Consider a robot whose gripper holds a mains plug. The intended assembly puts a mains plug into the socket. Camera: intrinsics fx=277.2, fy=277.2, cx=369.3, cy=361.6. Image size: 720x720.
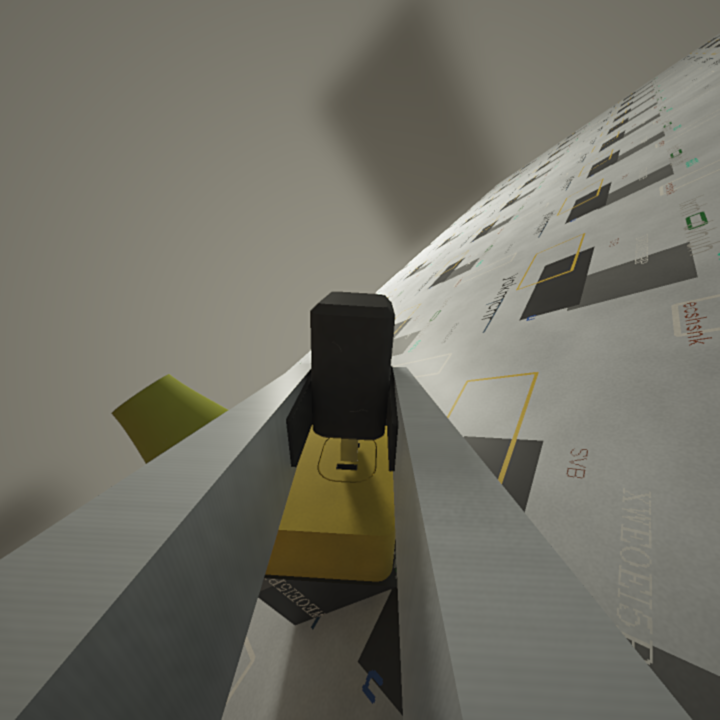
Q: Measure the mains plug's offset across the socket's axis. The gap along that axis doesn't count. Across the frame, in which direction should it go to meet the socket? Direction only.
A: left

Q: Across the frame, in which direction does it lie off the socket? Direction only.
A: right

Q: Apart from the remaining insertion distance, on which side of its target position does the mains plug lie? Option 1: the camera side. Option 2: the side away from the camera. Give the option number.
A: 2

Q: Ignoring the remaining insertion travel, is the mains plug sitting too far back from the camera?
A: Yes.
